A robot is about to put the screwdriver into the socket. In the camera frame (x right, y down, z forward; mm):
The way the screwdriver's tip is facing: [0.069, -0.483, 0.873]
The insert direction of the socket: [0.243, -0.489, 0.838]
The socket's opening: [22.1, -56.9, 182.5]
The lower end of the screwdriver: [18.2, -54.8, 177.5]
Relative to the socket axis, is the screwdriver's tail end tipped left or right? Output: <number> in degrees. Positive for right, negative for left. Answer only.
10
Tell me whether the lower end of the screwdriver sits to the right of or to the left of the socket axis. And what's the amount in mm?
2 mm left
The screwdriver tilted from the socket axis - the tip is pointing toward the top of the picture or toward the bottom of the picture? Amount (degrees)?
1 degree down
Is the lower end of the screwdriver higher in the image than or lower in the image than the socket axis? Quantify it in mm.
1 mm higher
